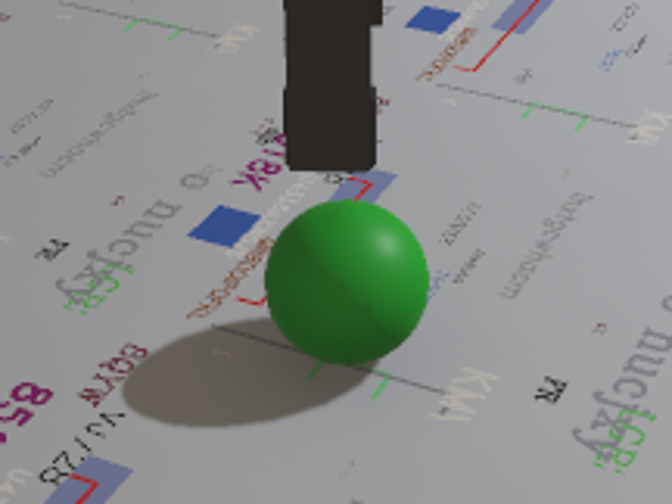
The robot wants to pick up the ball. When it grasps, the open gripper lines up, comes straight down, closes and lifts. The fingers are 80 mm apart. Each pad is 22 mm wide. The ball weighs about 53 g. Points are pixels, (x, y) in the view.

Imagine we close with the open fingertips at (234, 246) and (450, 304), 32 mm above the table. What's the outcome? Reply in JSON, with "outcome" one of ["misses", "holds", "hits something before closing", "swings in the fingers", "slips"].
{"outcome": "holds"}
